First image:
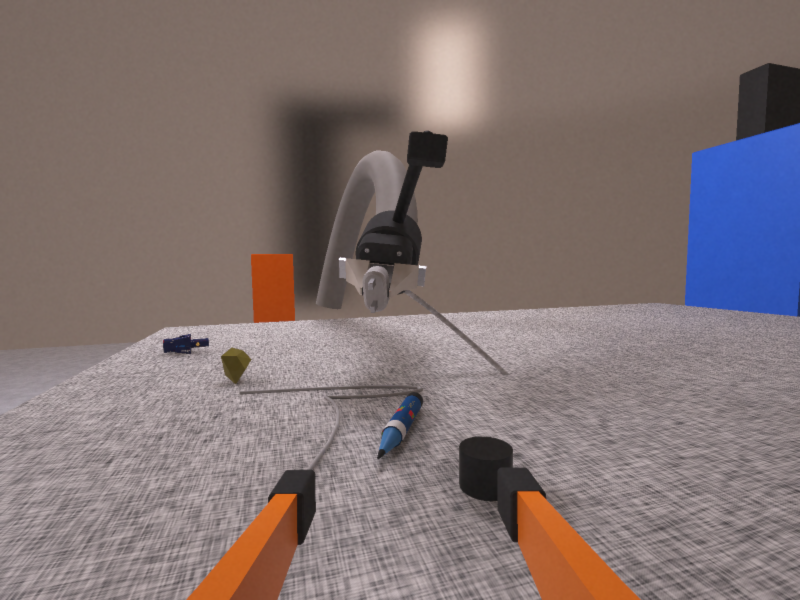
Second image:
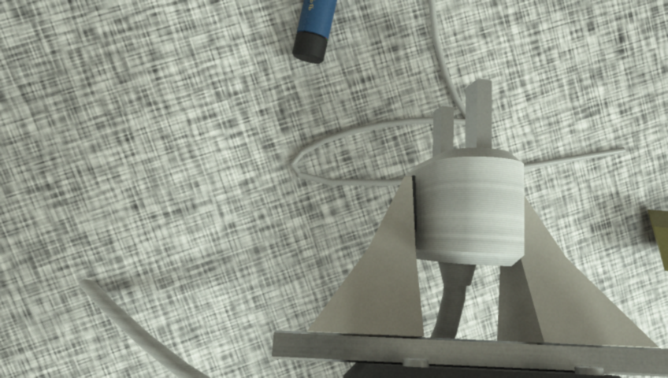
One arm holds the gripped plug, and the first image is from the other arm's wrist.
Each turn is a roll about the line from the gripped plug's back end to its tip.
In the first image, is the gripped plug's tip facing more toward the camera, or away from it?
toward
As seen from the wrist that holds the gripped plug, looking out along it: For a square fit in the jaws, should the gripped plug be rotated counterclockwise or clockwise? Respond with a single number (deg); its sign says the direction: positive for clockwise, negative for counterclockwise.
-9
